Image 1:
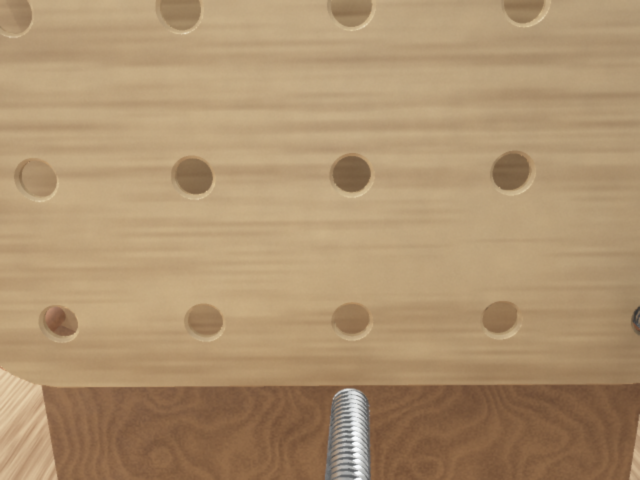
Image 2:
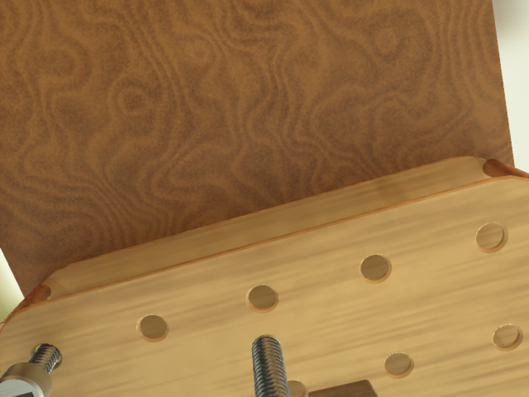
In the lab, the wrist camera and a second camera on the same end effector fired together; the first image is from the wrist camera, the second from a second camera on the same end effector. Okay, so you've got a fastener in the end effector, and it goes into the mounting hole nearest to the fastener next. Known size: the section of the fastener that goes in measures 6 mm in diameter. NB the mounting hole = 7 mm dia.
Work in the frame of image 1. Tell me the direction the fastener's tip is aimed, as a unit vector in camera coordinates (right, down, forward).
[0.07, -0.29, 0.95]

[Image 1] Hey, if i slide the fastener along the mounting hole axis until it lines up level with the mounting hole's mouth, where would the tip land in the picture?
(346, 333)

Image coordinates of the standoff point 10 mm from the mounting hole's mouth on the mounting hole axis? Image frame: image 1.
(354, 345)

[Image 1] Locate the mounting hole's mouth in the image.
(352, 321)

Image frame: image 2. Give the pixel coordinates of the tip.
(266, 347)

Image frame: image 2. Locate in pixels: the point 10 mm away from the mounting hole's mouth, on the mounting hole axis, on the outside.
(263, 320)

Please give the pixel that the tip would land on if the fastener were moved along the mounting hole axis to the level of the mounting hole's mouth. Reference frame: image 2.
(264, 289)

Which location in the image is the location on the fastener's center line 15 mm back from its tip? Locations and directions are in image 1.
(348, 467)

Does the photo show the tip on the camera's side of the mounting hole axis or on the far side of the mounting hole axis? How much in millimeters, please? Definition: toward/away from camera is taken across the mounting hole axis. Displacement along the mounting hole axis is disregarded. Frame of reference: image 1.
Far side, 2 mm

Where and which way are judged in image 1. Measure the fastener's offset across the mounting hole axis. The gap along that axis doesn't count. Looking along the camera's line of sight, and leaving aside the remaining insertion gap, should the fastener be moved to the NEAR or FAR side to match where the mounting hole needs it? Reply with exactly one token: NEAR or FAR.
NEAR

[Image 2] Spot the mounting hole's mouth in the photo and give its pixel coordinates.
(262, 299)

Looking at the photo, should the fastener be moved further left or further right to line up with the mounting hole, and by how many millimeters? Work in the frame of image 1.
Further right, 1 mm

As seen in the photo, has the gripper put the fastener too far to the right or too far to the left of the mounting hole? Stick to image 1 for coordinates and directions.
It has put it too far to the left.

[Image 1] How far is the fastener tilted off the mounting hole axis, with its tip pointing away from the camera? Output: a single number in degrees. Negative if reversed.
0

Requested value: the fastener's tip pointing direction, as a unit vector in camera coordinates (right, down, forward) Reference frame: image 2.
[-0.07, -0.27, 0.96]

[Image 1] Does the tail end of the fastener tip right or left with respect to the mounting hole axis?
Left

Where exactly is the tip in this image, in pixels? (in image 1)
(350, 403)

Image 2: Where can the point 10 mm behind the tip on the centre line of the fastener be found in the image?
(270, 379)
